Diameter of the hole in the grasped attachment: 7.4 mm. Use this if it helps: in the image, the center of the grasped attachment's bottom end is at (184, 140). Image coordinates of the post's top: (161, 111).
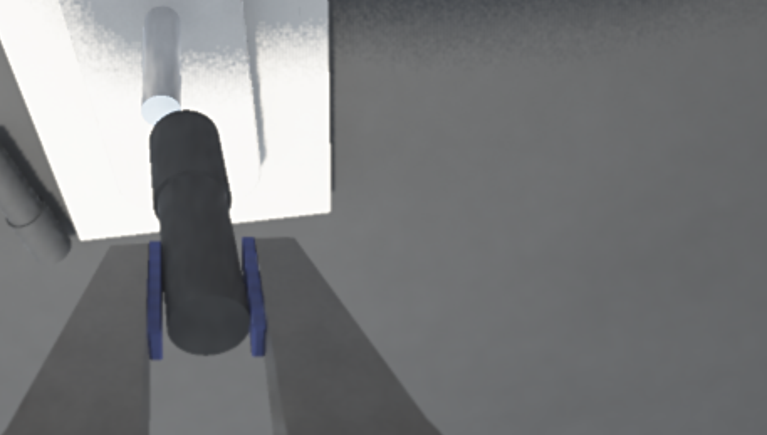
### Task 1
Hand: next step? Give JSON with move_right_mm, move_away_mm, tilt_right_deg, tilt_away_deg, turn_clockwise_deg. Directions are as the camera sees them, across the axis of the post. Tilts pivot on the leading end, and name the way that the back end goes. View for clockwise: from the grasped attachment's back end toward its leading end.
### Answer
{"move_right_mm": -3.8, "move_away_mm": 1.4, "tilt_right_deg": -3, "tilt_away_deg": 11, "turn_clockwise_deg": 0}
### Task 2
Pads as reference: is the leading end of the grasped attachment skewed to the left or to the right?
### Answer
Left
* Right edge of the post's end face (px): (181, 111)
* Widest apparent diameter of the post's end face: 40 px
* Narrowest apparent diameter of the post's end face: 31 px
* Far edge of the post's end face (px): (161, 127)
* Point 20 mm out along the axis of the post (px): (160, 197)
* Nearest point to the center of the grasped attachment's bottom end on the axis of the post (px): (160, 147)
